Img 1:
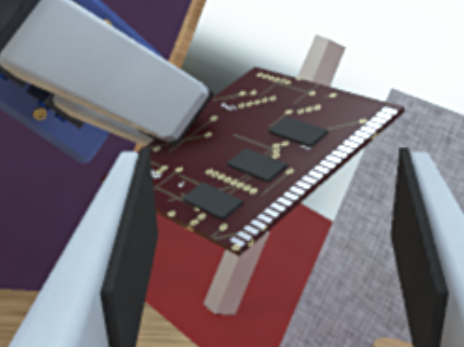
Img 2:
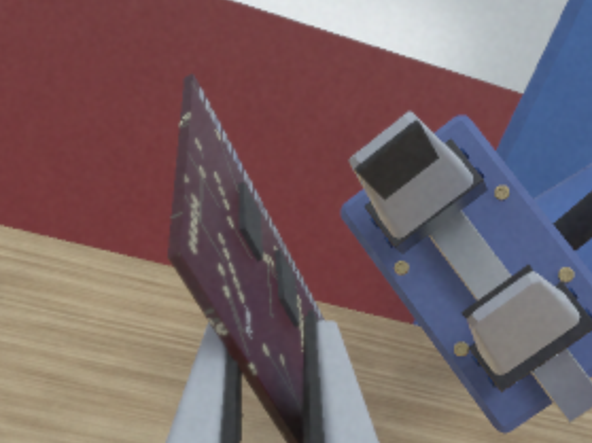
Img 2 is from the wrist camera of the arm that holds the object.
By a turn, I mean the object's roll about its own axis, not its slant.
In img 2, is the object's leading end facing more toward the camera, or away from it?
Away
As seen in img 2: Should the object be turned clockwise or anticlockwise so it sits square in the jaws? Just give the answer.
Clockwise
